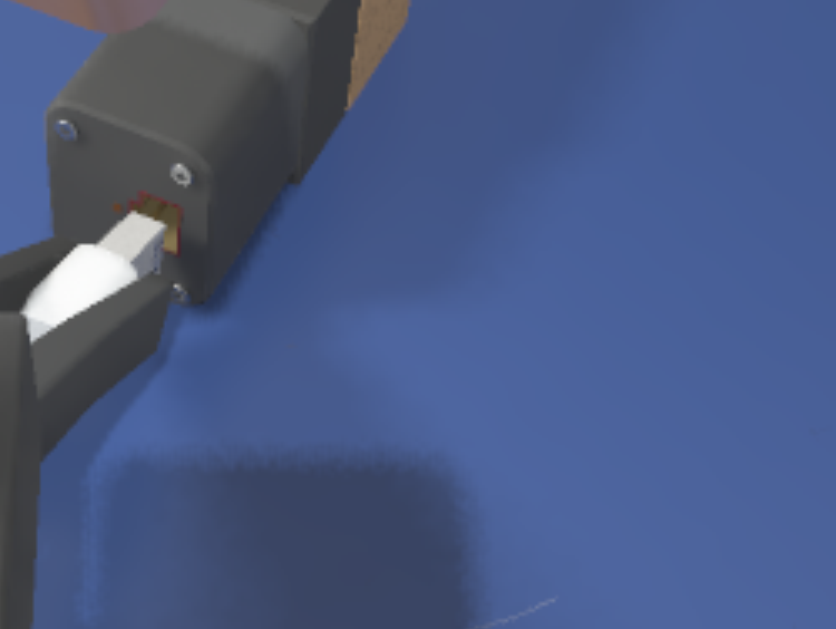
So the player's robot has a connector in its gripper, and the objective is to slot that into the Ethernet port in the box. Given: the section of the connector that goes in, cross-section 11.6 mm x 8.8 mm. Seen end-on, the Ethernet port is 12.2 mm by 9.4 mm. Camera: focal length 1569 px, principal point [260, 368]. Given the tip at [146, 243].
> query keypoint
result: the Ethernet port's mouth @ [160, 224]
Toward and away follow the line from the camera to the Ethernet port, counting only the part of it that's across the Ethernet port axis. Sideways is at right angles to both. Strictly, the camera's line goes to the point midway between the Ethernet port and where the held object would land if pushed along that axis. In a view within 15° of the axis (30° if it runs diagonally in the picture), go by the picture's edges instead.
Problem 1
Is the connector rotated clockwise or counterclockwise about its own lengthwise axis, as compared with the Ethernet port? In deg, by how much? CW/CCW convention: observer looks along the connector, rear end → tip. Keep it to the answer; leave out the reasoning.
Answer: counterclockwise, 1°
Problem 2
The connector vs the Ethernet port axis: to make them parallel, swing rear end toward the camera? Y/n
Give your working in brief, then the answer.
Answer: Tip at [146, 243]
20 mm back along its center line: [90, 302]
If it were straight, that would be at [91, 321]
The difference has a component of 12.4 px toward the camera
At about 3.17 px/mm, that's 12.4 / 3.17 = 3.9 mm
Its rear end leans asin(3.9 / 20) = 11° that way, so its tip points away from the camera
Answer: no
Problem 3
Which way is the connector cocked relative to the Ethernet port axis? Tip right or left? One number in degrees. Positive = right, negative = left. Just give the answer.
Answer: 5
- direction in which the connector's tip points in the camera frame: [0.42, -0.56, 0.72]
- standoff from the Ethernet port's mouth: 5.2 mm
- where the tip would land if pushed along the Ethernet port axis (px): [160, 224]
